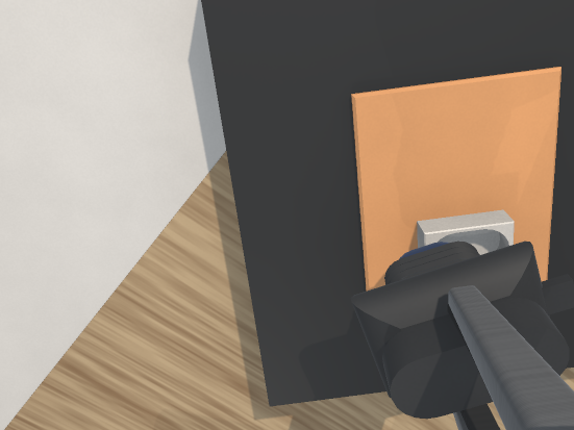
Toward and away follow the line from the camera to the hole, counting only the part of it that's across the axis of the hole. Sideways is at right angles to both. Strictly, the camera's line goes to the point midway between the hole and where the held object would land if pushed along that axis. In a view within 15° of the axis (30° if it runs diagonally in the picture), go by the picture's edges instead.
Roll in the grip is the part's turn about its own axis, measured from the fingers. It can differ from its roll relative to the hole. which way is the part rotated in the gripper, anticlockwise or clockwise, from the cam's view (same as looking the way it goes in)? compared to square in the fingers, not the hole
anticlockwise

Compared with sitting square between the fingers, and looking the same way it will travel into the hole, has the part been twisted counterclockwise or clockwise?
counterclockwise

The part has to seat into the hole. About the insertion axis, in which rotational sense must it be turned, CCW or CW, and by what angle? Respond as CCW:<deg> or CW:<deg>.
CW:13.8

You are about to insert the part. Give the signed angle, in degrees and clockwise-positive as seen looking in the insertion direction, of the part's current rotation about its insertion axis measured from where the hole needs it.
-13.8°

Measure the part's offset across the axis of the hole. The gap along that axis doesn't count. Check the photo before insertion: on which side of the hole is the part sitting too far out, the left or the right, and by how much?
The left, 13 mm

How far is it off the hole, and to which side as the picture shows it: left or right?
13 mm to the left

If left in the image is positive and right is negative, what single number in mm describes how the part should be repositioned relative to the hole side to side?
-13 mm

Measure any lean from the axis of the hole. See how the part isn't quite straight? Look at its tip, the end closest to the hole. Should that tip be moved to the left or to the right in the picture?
Left
